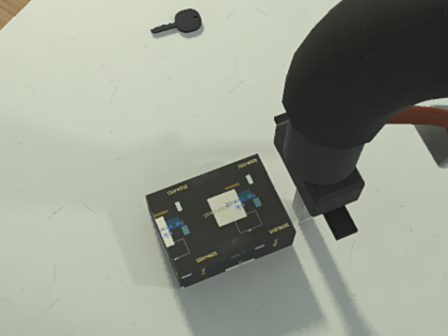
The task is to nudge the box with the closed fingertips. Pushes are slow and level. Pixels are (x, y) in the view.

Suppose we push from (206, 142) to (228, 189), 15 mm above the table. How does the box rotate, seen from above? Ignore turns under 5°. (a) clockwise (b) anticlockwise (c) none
a
